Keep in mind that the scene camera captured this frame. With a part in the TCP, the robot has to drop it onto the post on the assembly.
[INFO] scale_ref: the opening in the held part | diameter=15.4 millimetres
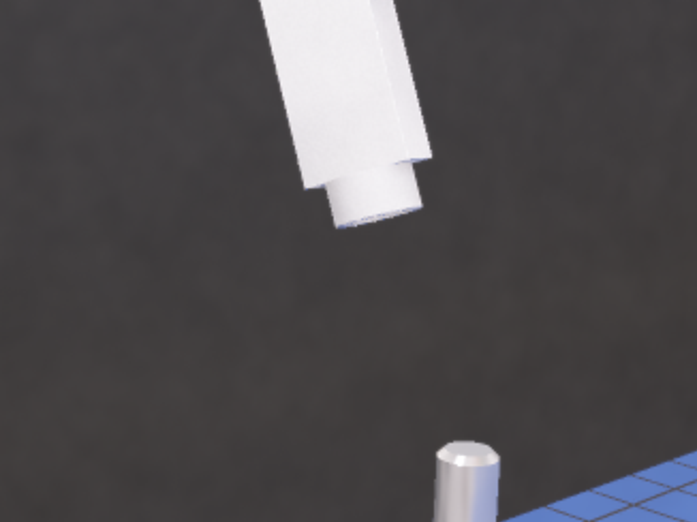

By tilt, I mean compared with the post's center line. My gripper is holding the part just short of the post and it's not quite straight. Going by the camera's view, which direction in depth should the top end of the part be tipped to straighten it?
Toward the camera

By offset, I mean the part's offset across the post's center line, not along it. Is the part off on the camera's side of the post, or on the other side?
the camera's side

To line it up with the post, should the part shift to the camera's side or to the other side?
the other side

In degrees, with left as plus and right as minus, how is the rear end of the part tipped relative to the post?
+17°

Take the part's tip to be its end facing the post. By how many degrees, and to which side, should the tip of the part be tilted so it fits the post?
17° to the left
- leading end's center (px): (379, 217)
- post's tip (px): (468, 448)
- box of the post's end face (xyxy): [444, 441, 492, 456]
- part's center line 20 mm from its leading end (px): (358, 131)
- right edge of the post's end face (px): (492, 450)
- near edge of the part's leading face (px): (374, 216)
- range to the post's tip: 39.8 cm
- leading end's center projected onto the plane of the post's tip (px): (367, 466)
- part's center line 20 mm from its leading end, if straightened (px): (383, 128)
